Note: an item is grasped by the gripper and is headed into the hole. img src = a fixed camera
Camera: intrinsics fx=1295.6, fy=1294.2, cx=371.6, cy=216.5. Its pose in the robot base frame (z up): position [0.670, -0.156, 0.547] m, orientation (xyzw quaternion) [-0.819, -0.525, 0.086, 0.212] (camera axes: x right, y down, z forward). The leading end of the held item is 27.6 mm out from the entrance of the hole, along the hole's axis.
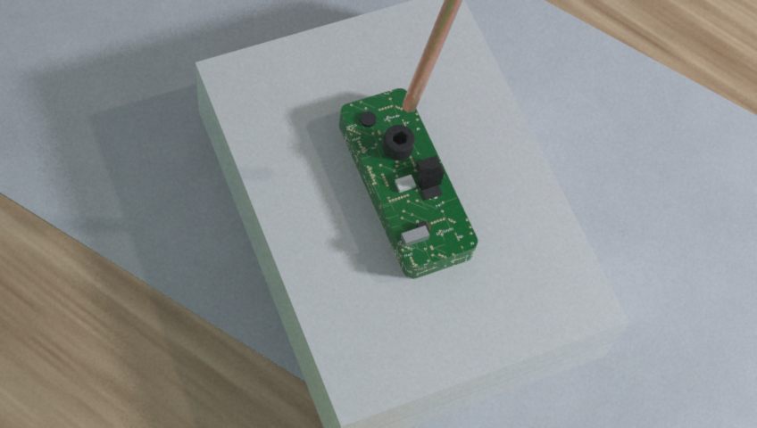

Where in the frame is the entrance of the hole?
[399, 137]
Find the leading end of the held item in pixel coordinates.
[408, 107]
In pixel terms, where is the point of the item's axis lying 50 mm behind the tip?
[442, 26]
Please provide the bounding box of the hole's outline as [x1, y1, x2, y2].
[392, 131, 406, 144]
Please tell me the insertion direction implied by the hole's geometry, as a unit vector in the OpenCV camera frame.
[-0.08, 0.44, 0.90]
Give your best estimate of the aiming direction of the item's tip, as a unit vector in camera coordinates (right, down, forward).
[-0.24, 0.55, 0.80]
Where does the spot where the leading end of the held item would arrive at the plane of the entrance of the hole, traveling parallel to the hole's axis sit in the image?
[401, 140]
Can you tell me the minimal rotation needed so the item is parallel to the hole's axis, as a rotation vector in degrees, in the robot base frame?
[12, 3, 0]
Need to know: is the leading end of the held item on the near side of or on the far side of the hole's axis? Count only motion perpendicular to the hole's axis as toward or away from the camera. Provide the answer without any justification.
Near side
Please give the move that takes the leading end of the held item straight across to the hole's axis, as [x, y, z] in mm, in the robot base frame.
[-1.6, -0.2, 0.0]
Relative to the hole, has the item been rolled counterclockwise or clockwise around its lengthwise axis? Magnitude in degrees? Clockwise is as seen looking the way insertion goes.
Clockwise, 2°
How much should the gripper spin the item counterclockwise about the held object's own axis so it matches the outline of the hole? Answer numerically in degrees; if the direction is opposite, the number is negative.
2
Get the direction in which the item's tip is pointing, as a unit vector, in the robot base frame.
[0.06, -0.20, -0.98]
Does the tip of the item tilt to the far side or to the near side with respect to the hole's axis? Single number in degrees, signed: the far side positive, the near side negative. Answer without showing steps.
-10
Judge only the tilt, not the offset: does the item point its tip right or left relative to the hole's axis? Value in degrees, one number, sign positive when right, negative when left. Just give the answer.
-7
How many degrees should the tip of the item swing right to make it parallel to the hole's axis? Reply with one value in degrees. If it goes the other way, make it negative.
7
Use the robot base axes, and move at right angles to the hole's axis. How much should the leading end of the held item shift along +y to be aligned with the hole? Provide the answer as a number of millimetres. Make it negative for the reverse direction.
-0.2
